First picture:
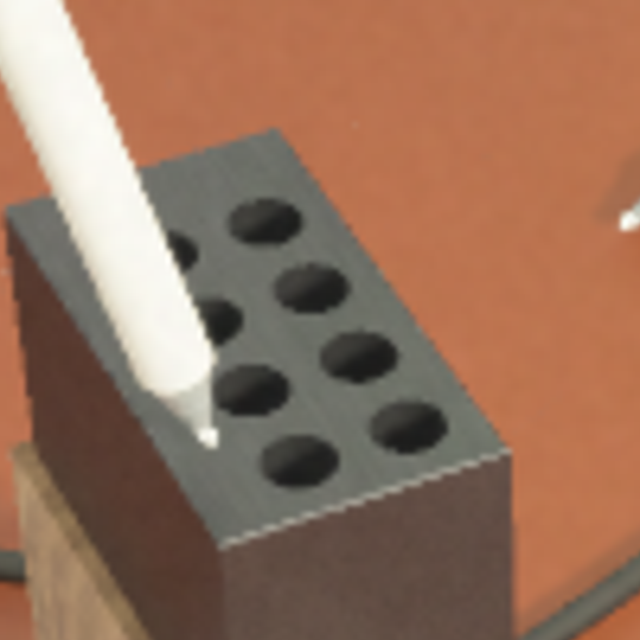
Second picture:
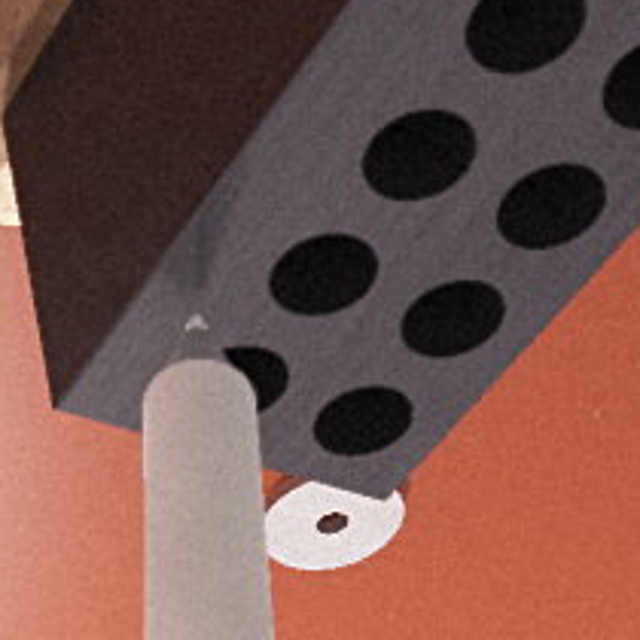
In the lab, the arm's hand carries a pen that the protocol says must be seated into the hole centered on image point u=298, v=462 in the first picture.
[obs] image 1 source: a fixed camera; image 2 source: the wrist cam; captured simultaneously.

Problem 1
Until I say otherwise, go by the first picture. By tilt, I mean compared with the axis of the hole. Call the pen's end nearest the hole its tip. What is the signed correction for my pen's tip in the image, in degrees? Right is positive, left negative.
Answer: -14.2°
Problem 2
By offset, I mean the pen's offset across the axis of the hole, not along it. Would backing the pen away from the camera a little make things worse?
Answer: Yes
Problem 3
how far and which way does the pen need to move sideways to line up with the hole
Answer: 12.2 mm right
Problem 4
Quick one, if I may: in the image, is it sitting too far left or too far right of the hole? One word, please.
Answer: left
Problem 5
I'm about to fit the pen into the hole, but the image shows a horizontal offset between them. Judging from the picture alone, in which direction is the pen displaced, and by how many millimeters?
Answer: Left, 12.2 mm.
